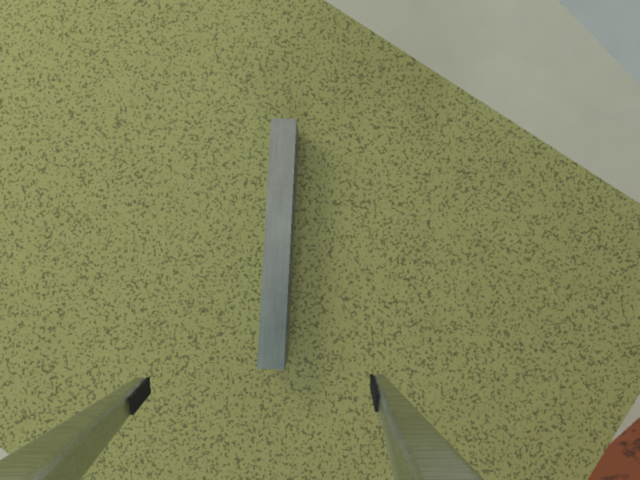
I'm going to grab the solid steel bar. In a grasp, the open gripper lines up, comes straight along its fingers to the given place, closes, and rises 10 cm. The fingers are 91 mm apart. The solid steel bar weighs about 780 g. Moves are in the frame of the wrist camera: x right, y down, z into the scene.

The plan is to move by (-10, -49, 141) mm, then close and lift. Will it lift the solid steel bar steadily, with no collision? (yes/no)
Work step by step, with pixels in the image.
Open fingertips: (216, 254) and (333, 252)
Their height above the table: 8 mm
Way in: clear.
The fingers overlap it by 23 mm from their tips.
Width at the pads: 19 mm
Once gripped, the pads press on it head-on.
Weight: about 780 g
Center of mass: (279, 241)
The pads can hold that.
Answer: yes
